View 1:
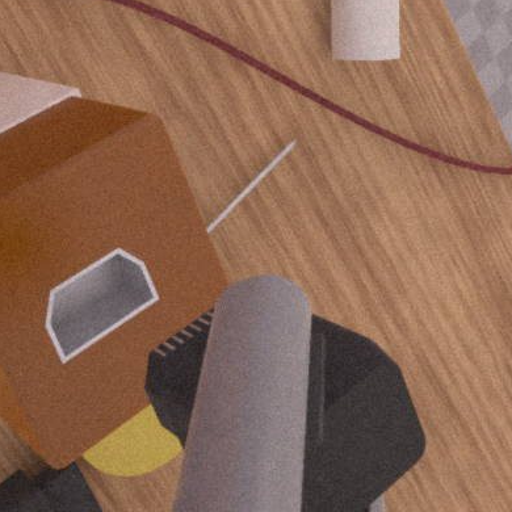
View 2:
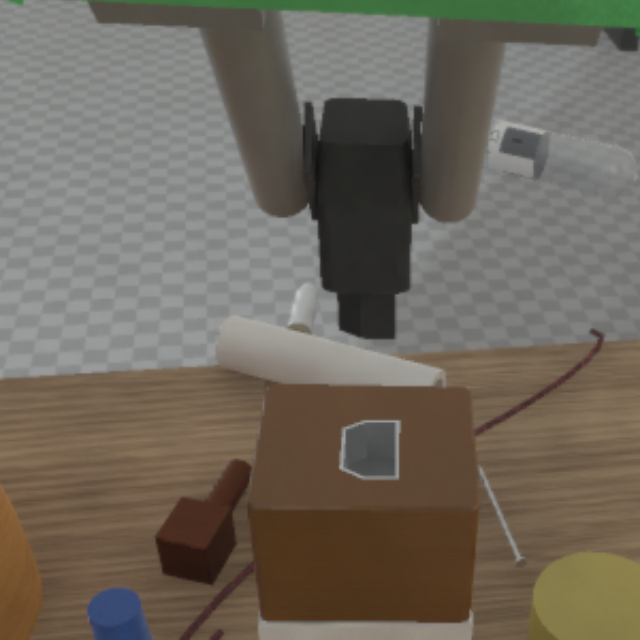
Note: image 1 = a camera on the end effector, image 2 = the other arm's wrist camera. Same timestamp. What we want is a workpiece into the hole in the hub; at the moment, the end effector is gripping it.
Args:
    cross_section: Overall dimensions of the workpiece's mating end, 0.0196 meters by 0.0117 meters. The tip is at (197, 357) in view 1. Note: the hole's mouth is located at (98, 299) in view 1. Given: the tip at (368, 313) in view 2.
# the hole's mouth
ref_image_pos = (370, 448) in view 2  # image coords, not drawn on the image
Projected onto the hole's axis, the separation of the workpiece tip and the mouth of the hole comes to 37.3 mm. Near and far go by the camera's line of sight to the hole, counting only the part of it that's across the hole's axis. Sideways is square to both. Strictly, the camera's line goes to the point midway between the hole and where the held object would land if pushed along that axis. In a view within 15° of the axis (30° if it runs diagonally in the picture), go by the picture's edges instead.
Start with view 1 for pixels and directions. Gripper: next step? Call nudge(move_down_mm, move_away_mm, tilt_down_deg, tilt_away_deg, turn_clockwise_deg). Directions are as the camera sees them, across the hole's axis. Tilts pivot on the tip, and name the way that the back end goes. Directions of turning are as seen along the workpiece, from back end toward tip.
nudge(0.1, -0.1, 0, 0, 0)

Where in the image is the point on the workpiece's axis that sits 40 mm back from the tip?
(350, 447)

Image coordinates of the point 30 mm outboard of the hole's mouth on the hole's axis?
(174, 345)

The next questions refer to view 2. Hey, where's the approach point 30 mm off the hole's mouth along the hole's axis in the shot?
(368, 342)

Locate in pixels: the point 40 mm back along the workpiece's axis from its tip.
(364, 127)

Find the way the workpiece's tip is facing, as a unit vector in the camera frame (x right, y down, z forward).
[-0.05, 0.73, 0.68]

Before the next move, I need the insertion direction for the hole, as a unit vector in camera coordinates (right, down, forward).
[-0.06, 0.73, 0.68]

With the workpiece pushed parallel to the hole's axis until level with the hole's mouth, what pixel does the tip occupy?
(370, 448)

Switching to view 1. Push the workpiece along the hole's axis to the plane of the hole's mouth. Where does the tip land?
(99, 299)
